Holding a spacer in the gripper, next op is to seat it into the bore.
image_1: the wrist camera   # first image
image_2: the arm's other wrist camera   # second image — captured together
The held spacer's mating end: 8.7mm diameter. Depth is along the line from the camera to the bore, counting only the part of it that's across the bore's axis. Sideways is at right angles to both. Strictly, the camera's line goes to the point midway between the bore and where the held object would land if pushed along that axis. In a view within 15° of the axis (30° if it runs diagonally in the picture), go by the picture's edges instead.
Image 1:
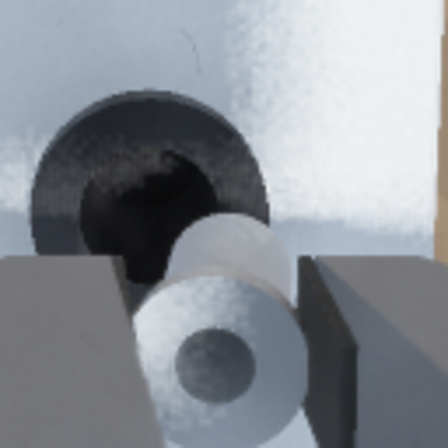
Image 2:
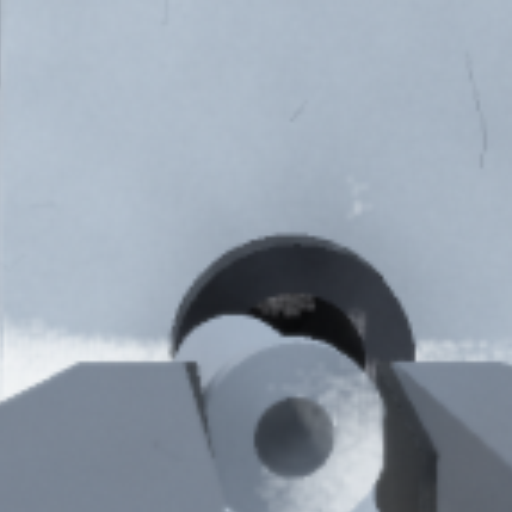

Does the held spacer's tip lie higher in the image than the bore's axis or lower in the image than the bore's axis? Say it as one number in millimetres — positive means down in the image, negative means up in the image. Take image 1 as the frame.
1.7
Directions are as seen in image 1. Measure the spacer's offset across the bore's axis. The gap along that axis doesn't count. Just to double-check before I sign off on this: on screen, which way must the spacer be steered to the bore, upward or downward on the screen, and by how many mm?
Upward, 1.7 mm
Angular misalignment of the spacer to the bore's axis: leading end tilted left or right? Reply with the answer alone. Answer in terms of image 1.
Right
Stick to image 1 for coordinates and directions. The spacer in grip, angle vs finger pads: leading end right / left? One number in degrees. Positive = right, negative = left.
9
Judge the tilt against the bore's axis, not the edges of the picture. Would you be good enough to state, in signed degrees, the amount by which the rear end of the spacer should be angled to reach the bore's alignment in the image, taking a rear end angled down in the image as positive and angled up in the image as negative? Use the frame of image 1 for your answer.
-4°
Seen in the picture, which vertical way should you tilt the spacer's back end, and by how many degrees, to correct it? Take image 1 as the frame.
Up, 4°
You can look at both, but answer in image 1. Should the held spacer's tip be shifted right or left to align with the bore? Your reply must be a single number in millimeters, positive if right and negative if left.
-5.6
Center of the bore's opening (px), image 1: (149, 216)
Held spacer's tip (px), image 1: (230, 271)
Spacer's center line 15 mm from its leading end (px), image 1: (217, 348)
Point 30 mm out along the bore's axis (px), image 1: (160, 336)
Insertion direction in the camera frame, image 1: [0.04, -0.13, 0.99]
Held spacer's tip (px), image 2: (232, 376)
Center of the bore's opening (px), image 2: (294, 363)
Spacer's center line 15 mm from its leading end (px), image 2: (283, 426)
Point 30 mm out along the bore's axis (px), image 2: (358, 496)
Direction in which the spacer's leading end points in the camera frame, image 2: [-0.15, -0.07, 0.99]
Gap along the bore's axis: 9.3 mm
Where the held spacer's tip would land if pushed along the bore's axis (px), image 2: (220, 342)
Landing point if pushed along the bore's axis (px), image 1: (222, 238)
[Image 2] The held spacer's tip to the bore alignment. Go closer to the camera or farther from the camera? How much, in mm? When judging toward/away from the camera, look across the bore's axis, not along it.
Farther, 3.7 mm
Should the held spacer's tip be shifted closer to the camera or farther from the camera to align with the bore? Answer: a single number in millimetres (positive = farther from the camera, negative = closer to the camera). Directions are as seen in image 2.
3.7
